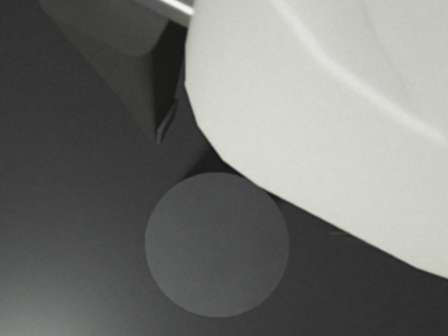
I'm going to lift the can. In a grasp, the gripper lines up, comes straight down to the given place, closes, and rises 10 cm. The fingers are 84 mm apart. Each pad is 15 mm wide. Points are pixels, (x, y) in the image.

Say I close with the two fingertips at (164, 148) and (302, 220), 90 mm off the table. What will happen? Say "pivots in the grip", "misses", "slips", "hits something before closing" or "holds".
slips
